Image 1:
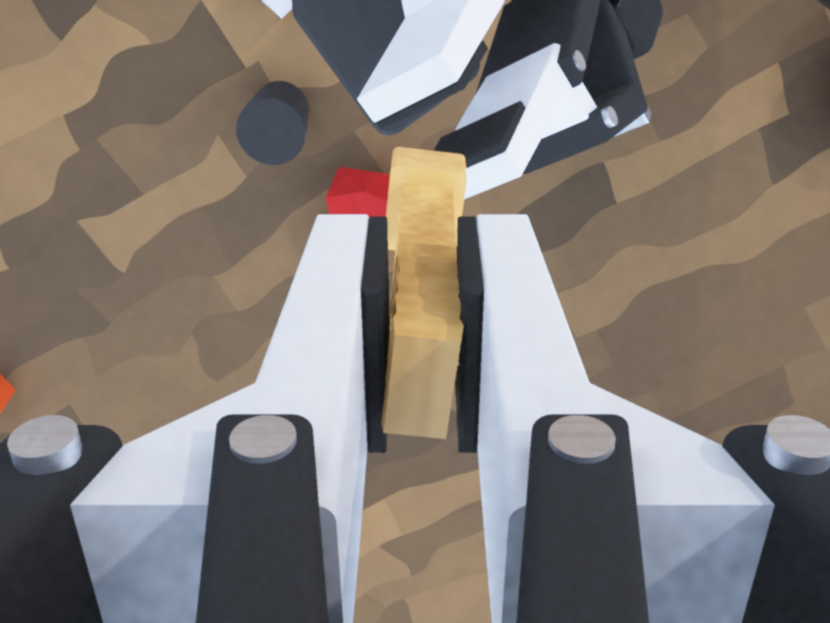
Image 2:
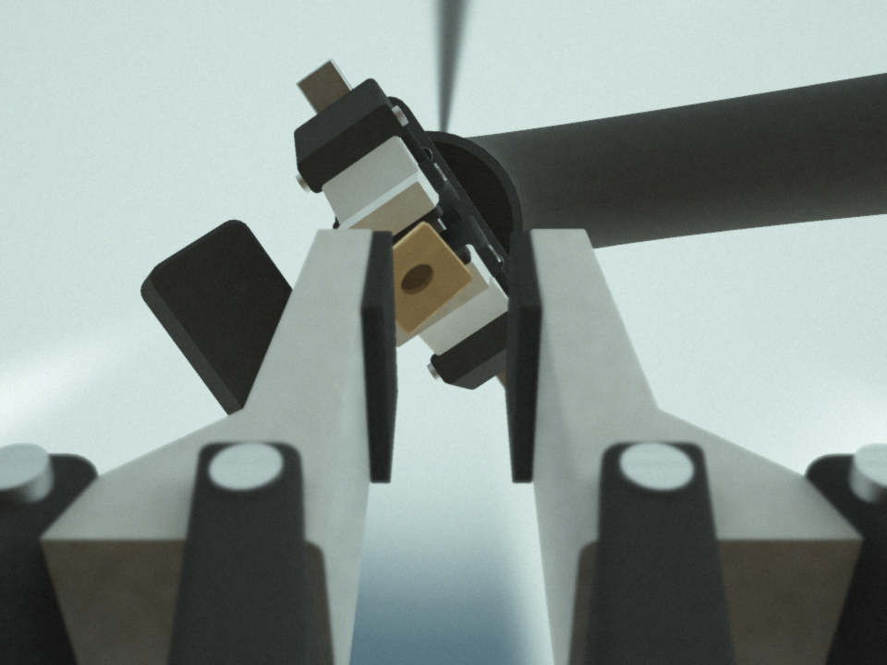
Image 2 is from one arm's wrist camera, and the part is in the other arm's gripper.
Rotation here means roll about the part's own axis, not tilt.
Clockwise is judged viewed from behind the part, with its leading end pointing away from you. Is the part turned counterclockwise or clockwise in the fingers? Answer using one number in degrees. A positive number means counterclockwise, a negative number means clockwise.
-7

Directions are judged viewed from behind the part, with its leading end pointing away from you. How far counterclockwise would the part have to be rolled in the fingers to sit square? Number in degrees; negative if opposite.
7

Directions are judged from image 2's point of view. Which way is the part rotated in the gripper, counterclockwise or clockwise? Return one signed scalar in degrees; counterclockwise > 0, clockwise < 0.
7

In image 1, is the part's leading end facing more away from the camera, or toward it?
away

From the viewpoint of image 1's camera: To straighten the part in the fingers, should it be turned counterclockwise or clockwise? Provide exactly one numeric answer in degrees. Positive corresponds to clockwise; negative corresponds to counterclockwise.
-7
